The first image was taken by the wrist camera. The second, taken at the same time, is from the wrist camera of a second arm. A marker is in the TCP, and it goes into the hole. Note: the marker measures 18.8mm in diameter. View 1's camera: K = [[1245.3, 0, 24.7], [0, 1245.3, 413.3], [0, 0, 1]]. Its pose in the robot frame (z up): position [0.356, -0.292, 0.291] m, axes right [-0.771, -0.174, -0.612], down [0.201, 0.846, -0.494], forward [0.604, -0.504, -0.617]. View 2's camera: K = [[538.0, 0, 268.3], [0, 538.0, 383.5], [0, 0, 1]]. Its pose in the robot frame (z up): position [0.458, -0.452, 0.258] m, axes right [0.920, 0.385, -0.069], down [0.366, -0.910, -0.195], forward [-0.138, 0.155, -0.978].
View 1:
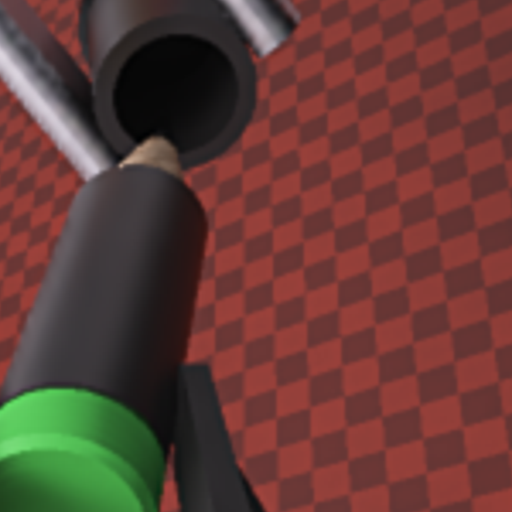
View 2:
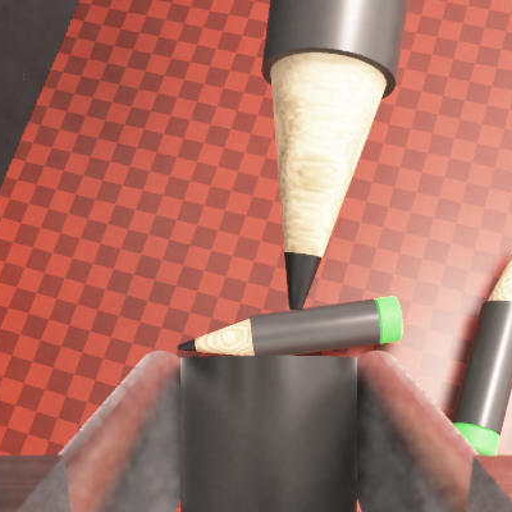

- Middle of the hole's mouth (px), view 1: (175, 95)
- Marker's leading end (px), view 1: (163, 134)
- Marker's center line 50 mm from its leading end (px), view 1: (118, 295)
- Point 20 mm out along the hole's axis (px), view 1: (188, 149)
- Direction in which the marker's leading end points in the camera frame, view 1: [0.20, -0.57, 0.80]
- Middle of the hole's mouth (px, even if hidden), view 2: (268, 358)
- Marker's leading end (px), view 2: (295, 310)
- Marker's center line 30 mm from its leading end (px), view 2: (325, 96)
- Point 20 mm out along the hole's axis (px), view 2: (268, 222)
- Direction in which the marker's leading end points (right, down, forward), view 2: [-0.13, 0.98, 0.15]
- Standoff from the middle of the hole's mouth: 7.3 mm
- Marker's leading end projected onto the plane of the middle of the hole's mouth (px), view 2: (295, 358)
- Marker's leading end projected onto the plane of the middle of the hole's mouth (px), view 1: (159, 115)
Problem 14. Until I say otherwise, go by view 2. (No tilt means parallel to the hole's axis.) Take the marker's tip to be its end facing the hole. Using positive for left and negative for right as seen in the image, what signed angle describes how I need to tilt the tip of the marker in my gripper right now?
-8°
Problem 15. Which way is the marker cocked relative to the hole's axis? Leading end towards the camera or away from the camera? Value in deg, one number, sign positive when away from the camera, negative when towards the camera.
8
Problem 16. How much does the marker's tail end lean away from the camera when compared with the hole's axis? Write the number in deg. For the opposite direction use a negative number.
-8
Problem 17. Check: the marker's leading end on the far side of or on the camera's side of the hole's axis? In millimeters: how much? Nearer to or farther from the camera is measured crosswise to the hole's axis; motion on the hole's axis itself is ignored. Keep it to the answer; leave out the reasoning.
Far side, 1.0 mm
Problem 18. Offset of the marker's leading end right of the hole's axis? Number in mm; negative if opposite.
4.0
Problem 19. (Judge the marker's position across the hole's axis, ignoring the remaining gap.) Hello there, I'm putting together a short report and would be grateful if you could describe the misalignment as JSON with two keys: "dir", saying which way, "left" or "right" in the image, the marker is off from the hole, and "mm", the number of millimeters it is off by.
{"dir": "right", "mm": 4.0}
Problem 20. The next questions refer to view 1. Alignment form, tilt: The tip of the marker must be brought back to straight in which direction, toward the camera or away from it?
The tip must be brought back 4° toward the camera.
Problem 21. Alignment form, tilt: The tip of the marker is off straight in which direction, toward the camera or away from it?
The tip is off straight by 4° away from the camera.
